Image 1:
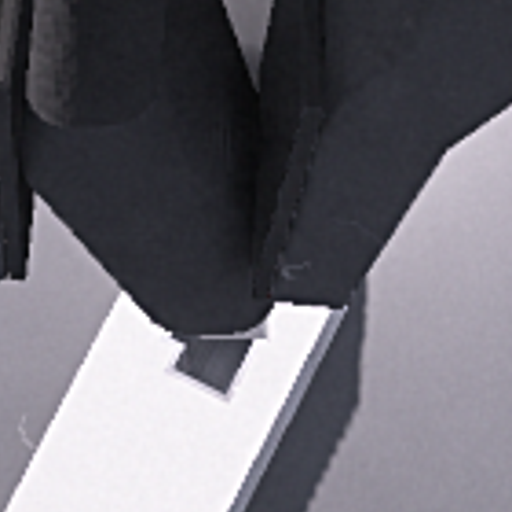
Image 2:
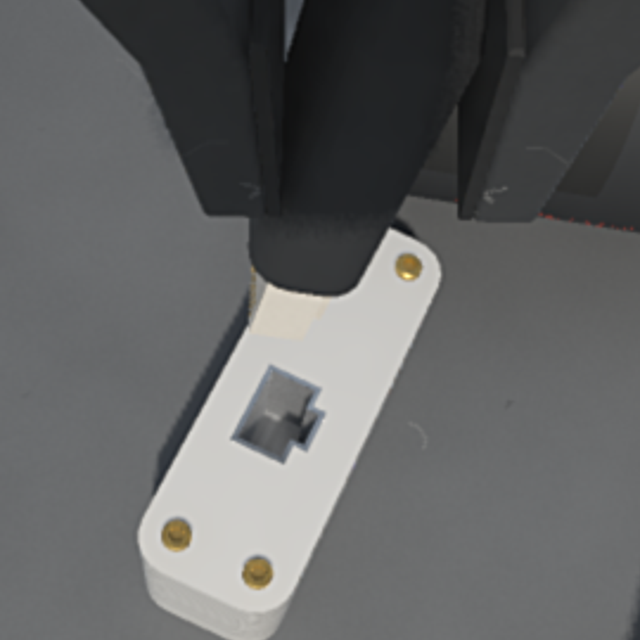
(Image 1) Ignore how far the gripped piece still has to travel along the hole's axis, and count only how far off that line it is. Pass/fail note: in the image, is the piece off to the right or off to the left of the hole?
Off to the right
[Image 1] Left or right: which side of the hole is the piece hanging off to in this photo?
right
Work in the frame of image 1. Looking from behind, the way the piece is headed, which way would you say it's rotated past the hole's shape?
Counterclockwise.
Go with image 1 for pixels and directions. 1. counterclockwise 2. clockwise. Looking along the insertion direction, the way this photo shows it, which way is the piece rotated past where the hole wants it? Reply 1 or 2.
1
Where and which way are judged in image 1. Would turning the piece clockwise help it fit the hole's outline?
Yes.
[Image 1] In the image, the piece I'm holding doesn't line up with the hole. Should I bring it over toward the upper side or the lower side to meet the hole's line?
upper
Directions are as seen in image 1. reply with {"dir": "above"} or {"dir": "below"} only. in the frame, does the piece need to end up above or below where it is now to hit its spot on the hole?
{"dir": "above"}
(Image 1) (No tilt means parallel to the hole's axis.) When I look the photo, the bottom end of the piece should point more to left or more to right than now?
left
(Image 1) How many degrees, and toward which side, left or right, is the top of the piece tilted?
8 degrees, left
